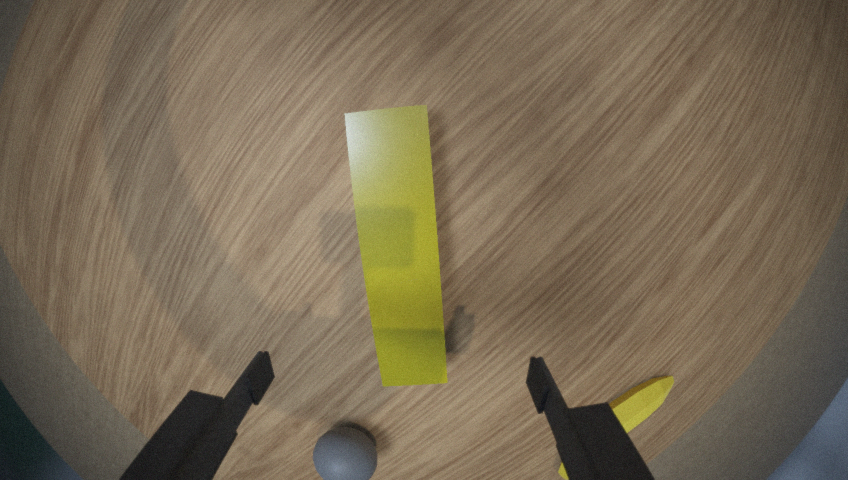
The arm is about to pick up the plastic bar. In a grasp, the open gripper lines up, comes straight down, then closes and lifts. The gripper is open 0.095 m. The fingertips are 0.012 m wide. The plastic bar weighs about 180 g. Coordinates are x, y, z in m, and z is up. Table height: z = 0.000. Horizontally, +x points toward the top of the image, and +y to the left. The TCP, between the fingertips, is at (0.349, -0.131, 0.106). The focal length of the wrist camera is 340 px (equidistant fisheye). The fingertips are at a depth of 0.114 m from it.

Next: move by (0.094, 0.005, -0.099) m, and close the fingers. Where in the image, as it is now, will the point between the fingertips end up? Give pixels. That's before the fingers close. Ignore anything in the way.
(399, 116)

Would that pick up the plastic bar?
Yes

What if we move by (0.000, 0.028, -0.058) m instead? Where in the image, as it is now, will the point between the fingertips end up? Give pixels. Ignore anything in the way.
(350, 301)

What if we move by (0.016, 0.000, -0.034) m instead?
(401, 292)
